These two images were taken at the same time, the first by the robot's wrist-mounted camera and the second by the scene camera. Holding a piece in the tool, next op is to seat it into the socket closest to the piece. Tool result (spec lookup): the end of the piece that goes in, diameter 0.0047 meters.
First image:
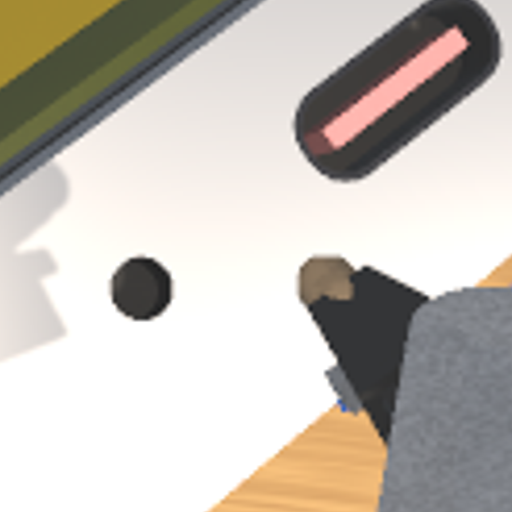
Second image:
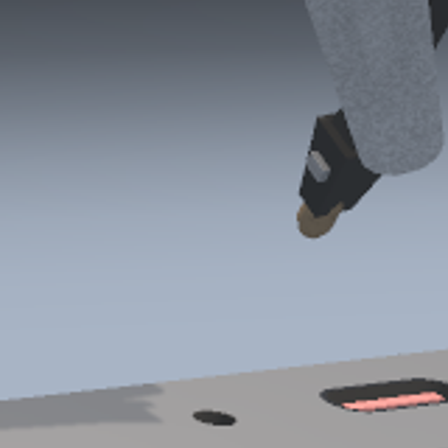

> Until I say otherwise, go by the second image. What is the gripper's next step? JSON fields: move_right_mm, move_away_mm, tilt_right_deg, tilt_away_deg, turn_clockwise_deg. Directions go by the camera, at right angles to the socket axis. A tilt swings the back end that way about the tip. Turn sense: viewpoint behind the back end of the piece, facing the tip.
{"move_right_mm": -7.5, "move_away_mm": -0.8, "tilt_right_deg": -13, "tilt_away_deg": 29, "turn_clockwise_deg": 0}
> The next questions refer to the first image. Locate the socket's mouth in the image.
(141, 288)
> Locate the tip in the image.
(315, 272)
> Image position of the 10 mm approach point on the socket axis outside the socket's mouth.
(169, 283)
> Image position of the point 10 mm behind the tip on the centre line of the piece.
(375, 333)
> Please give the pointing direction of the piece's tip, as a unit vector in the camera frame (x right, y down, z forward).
[-0.51, -0.45, 0.73]
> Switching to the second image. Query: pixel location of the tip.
(309, 229)
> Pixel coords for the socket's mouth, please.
(214, 418)
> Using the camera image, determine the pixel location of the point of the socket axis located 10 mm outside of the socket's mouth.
(228, 342)
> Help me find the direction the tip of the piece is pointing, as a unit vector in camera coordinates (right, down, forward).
[-0.45, 0.72, 0.53]
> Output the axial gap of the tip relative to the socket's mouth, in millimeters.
26 mm
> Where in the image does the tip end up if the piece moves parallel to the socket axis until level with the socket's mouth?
(274, 424)
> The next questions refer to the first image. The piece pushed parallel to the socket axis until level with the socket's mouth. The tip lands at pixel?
(225, 287)
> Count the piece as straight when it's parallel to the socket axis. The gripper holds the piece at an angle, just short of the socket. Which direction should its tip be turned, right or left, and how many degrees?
Right, 11.2 degrees
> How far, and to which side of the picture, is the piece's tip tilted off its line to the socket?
11.2° to the left
